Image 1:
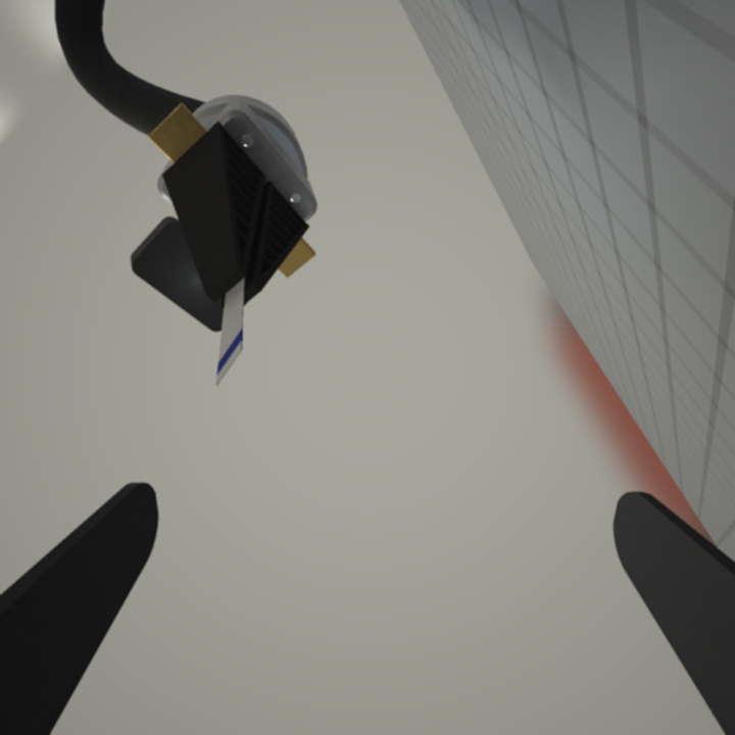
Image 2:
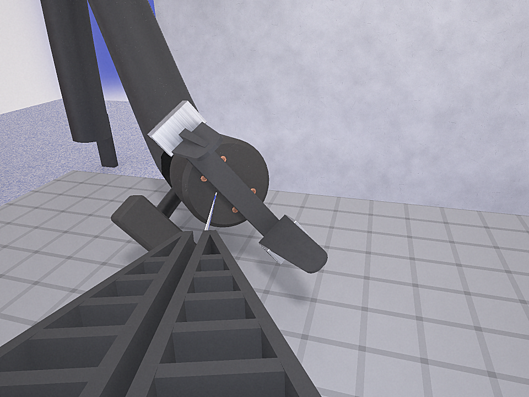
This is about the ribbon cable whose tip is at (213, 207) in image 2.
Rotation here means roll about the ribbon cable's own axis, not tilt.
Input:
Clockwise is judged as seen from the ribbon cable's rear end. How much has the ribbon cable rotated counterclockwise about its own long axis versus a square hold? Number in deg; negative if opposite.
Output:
-16
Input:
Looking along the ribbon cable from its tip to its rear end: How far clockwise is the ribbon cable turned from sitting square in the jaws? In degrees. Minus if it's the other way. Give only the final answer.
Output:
-16
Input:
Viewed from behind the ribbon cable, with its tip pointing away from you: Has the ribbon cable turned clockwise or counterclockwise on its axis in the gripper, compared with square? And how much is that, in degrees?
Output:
clockwise, 16°
